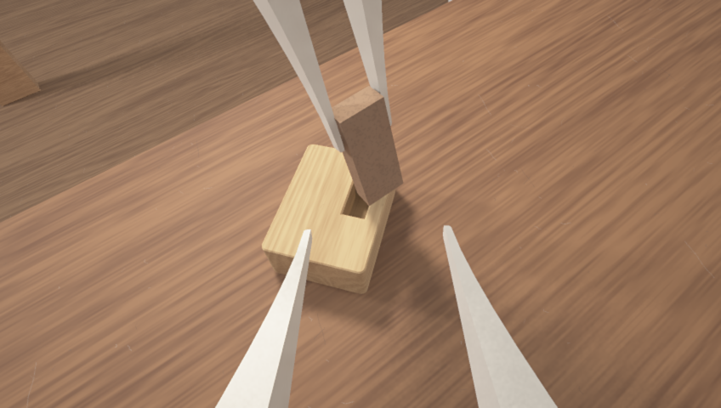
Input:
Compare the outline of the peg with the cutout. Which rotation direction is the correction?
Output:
Counterclockwise
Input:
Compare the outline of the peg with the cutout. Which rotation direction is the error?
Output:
Clockwise
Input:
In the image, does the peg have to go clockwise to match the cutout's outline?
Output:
No.
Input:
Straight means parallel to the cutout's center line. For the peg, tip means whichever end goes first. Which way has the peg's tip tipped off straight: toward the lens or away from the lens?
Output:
Toward the lens, by 5°.
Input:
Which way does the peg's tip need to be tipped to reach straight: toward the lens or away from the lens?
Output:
Away from the lens, by 5°.
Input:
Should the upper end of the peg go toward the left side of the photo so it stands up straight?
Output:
No
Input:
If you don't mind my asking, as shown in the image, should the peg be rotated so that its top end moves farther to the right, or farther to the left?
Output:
Its top end should move 11° farther to the right.
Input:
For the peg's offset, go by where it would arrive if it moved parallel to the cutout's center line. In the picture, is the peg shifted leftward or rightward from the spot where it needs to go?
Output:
It's shifted rightward.
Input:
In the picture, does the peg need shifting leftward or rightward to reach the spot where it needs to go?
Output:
It needs shifting leftward.
